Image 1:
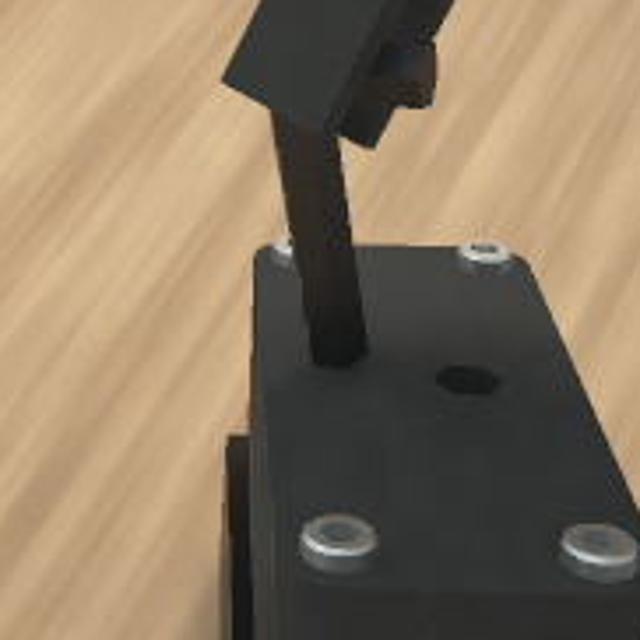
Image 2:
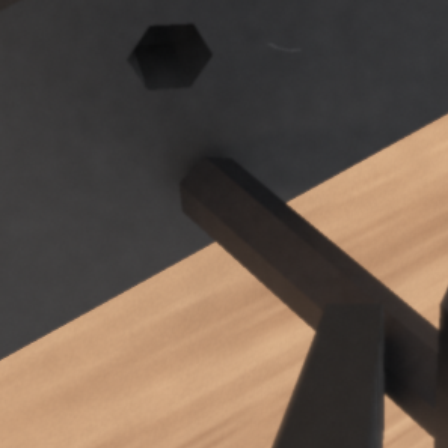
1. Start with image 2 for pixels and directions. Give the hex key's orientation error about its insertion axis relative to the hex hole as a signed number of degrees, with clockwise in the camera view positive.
22°
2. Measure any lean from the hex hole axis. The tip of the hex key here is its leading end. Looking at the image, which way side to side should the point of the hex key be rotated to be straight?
Right
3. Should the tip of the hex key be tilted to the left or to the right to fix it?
The tip should be tilted to the right.
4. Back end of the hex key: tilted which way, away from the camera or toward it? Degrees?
Away from the camera, 7°
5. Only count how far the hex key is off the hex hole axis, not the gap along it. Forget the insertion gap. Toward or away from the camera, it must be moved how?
Toward the camera
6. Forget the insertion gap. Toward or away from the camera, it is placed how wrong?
Too far away from the camera
